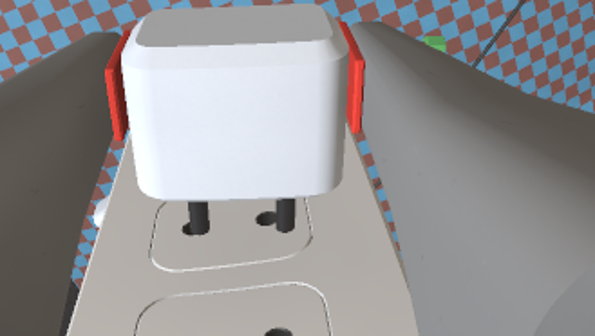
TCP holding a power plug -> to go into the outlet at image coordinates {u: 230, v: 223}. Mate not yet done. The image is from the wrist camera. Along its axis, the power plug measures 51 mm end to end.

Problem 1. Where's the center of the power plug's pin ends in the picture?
[242, 229]

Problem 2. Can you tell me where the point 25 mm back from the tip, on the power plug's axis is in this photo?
[239, 140]

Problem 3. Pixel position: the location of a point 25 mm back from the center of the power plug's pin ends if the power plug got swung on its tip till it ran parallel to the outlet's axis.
[223, 139]

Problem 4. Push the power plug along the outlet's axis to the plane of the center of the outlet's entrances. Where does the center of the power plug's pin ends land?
[249, 258]

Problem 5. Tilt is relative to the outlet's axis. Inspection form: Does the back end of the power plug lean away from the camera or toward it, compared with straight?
The back end leans 2.8° toward the camera.

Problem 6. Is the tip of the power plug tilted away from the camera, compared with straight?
Yes

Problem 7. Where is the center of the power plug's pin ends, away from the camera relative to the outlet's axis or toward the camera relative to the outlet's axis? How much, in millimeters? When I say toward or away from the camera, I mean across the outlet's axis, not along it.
Toward, 14.6 mm

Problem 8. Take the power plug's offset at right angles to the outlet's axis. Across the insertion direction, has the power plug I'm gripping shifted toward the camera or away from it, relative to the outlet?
It has shifted toward the camera.

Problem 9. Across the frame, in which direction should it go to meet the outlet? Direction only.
left

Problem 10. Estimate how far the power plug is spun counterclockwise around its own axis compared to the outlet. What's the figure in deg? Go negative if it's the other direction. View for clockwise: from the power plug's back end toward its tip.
-1.1

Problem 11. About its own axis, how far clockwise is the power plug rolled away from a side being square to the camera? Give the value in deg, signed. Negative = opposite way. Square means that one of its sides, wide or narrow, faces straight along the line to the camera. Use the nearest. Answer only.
1.3

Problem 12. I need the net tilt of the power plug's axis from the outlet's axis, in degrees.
7.6°
